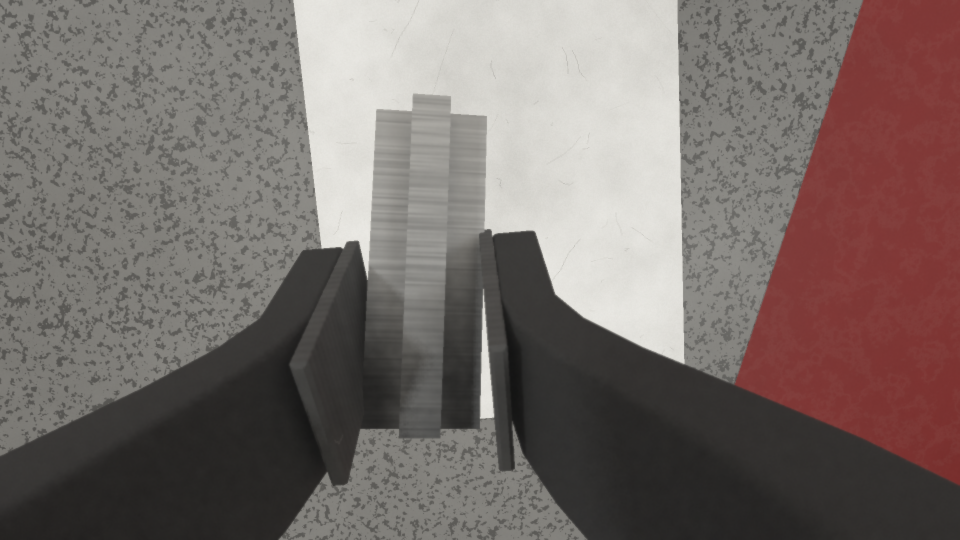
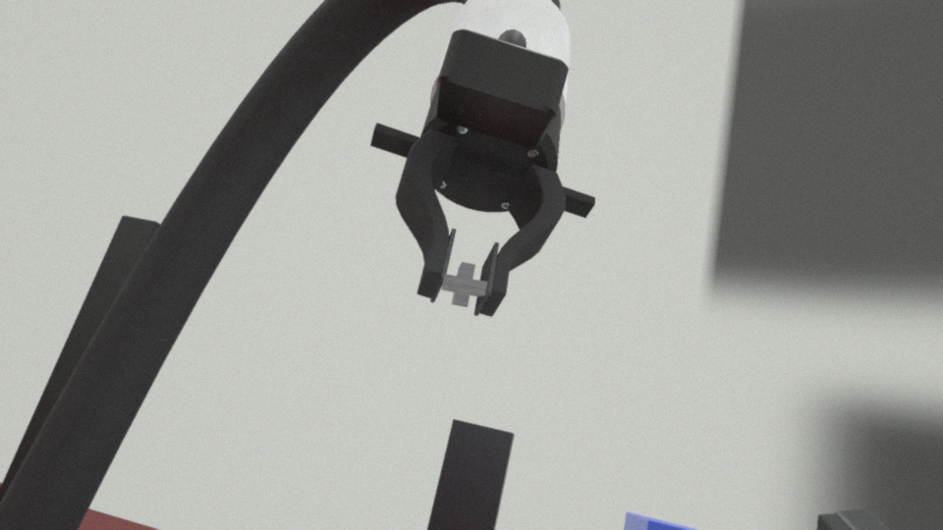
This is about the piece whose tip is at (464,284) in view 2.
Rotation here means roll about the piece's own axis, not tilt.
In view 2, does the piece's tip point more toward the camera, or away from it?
toward
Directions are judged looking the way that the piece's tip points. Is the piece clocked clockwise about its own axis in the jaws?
yes
